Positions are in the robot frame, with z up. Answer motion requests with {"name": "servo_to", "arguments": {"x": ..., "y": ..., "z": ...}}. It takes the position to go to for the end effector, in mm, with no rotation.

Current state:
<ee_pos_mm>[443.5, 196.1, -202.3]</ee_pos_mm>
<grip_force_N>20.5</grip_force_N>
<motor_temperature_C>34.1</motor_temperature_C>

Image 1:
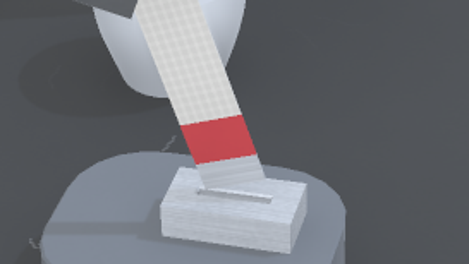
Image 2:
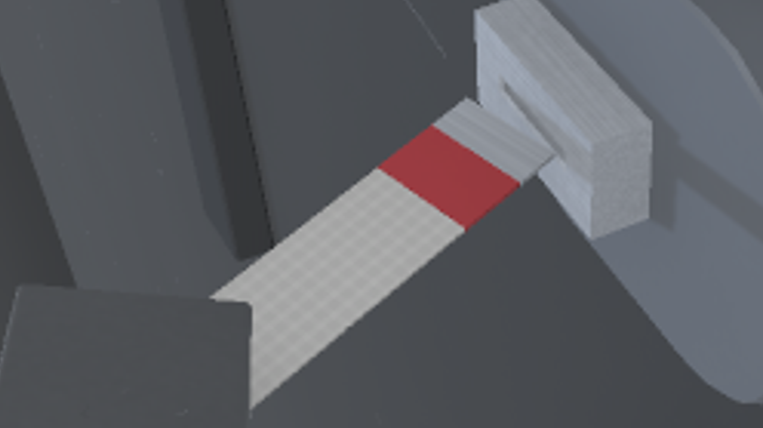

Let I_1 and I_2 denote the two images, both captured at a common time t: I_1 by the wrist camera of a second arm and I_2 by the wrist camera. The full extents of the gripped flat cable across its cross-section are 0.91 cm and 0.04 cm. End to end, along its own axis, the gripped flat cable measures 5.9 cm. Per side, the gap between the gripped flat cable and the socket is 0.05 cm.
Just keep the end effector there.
{"name": "servo_to", "arguments": {"x": 443.5, "y": 196.1, "z": -202.3}}
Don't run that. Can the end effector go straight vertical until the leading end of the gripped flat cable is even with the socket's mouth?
{"name": "servo_to", "arguments": {"x": 443.5, "y": 196.1, "z": -204.0}}
